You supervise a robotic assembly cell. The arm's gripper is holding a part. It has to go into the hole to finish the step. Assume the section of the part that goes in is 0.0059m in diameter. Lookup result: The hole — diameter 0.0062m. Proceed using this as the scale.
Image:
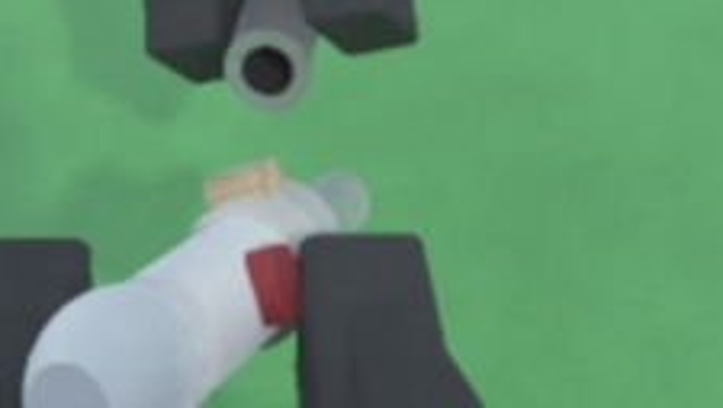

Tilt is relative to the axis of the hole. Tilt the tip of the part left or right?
Left

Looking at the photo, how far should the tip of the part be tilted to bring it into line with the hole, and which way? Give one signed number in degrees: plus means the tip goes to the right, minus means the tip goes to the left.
-17°

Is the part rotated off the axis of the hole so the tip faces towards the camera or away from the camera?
Away

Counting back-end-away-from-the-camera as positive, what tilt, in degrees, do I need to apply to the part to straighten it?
13 degrees

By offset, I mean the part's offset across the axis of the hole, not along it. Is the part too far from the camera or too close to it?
Too far from the camera, by 2.6 mm.

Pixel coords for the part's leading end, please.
(342, 199)

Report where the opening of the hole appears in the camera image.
(267, 70)

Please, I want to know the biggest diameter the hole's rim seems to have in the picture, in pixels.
55

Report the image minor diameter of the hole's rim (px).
49

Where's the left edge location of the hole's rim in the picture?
(241, 64)

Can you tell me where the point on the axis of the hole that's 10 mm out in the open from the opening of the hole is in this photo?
(255, 113)

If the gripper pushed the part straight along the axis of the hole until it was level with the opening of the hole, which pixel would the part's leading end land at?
(353, 114)

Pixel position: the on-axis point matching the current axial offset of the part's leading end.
(245, 150)
